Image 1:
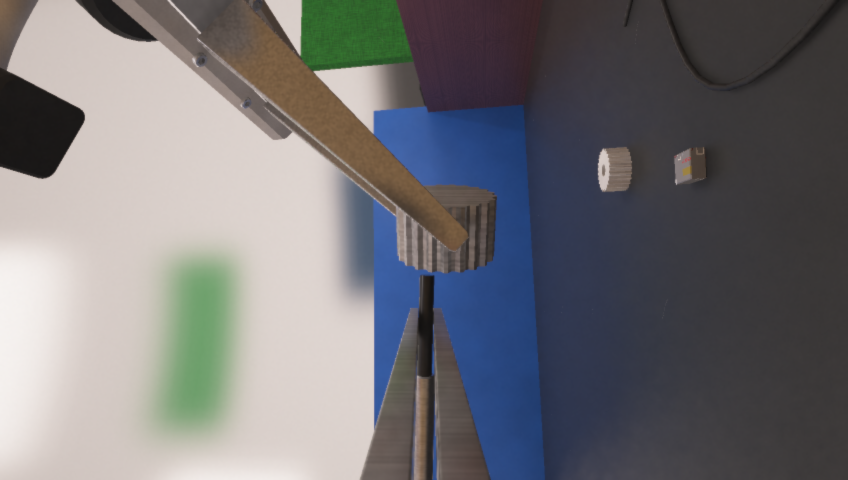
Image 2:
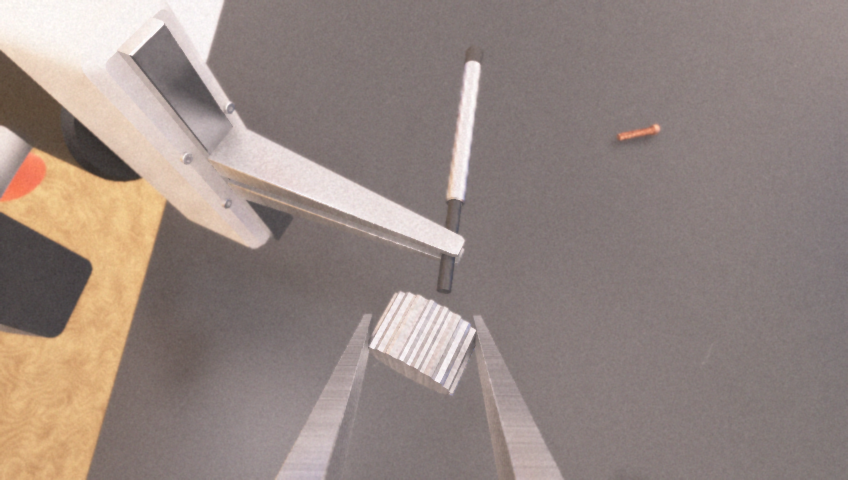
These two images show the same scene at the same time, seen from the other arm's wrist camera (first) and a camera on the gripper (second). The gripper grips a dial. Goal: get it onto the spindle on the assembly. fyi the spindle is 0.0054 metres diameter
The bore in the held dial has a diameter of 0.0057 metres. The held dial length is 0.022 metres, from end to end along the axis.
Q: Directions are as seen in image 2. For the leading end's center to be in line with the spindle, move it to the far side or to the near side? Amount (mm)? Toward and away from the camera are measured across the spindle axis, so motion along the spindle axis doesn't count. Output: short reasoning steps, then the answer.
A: Image 2: leading end at [435, 316], spindle at [443, 291]
Image 1: leading end at [445, 254], spindle at [427, 275]
Let g be the gap along the axis, d the offset away from image 2's camera, and s the offset to the right in image 2
s ≈ -1.6 mm
In image 2 it looks 9.7 mm out along the axis: 0.95 g + 0.31 d = 9.7
In image 1 it looks 6.5 mm across the axis (right is positive): 1.0 d + 0.06 s = 6.5
Solving: g = 8.1 mm, d = 6.6 mm
Final answer: 6.6 mm to the near side

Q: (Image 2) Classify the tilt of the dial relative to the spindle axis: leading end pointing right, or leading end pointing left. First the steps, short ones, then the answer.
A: Leading end at [435, 316]
20 mm back along its center line: [410, 366]
If it were straight, that would be at [428, 372]
The difference has a component of 18.7 px left
At about 2.85 px/mm, that's 18.7 / 2.85 = 6.6 mm
Its rear end leans asin(6.6 / 20) = 19° that way, so its leading end points right
Final answer: Right

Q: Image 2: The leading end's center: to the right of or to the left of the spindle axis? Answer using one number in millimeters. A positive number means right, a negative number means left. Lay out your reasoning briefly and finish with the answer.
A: Leading end at [435, 316], spindle at [443, 291]
Gap along the axis ≈ 8.0 mm
Pushed straight on, it lands at [438, 296]
Its miss has a component of 4.4 px left
Scale that way ≈ 2.71 px/mm
Offset = 4.4 / 2.71 = 1.6 mm
Final answer: -1.6
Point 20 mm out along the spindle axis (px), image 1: [428, 221]
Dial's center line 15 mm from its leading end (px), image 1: [445, 214]
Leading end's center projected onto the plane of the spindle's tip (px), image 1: [444, 276]

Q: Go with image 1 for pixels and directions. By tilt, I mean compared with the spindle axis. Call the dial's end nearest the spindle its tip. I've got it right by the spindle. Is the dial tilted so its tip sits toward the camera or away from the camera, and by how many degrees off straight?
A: Tip away from the camera, 19°

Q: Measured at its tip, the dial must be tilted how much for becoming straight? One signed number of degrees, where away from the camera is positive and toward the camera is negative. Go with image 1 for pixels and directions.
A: -19°

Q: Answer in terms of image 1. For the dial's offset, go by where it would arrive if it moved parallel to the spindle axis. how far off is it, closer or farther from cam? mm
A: closer, 1.9 mm

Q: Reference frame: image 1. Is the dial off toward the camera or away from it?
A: toward

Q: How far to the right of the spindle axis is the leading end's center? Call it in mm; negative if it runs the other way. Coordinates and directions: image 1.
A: +6.5

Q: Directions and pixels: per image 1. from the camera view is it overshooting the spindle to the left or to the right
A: to the right
